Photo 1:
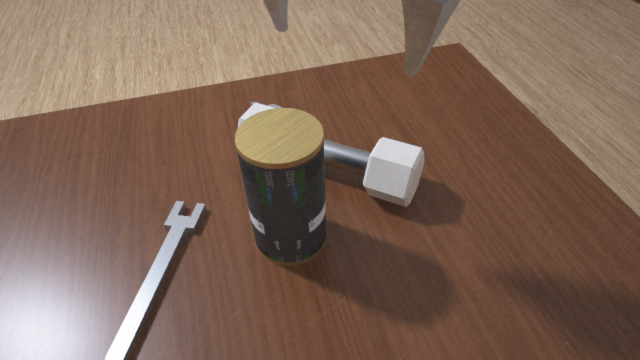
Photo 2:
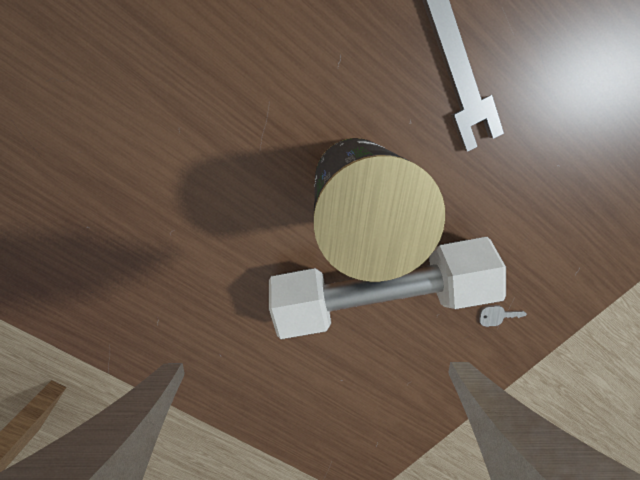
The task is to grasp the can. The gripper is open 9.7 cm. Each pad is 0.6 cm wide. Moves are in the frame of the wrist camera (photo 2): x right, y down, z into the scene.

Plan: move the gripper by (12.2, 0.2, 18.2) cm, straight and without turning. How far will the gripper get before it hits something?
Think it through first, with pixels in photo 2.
Path of the gripper's tip: (316, 367) to (452, 292)
Height above the table: 18.4 cm to 1.6 cm
After 17.2 cm, a finger hits the dumbbell at (499, 297).
Answer: About 17.2 cm

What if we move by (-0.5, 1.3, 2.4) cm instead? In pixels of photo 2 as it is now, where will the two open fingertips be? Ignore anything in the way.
(193, 377) and (415, 376)

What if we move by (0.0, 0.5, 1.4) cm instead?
(197, 367) and (435, 366)
